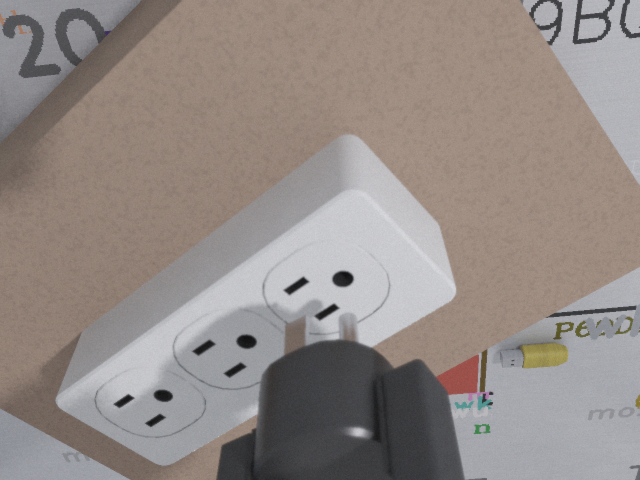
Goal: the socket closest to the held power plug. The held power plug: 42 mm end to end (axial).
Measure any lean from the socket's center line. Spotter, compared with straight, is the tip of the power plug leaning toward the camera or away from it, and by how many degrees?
Toward the camera, 2°

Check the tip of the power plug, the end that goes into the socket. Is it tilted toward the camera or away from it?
Toward the camera

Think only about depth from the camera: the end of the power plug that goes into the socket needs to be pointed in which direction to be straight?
Away from the camera

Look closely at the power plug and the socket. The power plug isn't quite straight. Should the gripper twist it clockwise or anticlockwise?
anticlockwise

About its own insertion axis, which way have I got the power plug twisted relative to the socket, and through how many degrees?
Clockwise, through 7 degrees.

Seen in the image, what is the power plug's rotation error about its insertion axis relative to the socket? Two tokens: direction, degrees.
clockwise 7
